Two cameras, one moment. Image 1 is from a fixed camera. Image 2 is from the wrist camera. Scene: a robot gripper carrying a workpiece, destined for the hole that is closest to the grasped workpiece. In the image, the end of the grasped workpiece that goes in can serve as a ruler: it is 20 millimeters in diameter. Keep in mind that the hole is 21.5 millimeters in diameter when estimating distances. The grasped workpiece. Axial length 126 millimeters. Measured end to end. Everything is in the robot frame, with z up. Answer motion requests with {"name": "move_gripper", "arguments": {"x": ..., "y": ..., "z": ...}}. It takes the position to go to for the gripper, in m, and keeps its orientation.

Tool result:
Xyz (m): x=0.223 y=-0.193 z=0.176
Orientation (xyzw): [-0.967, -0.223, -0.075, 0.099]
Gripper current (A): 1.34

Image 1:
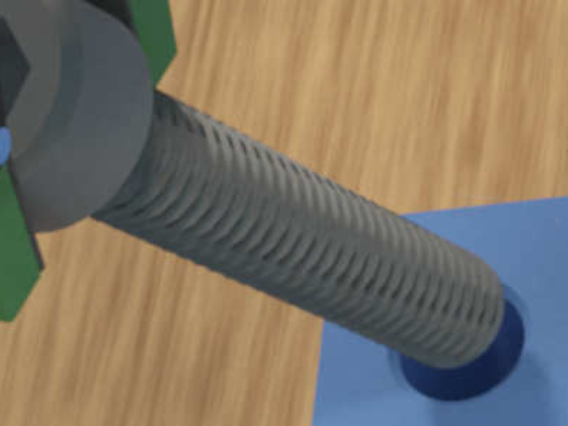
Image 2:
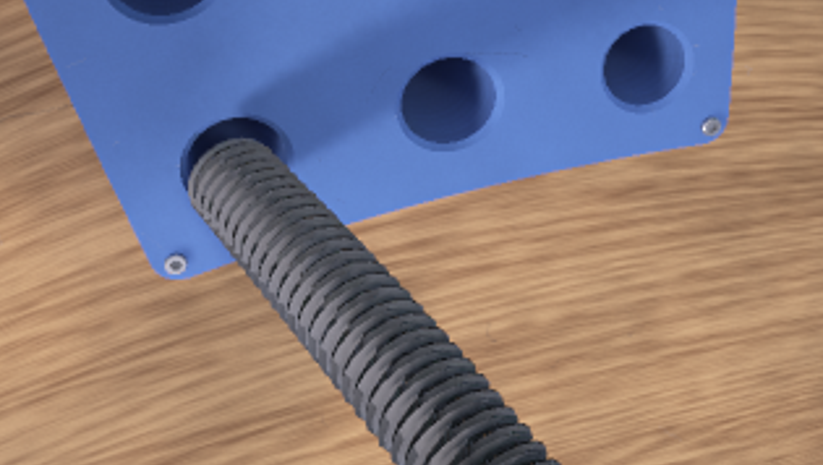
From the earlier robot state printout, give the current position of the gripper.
x=0.223 y=-0.193 z=0.176
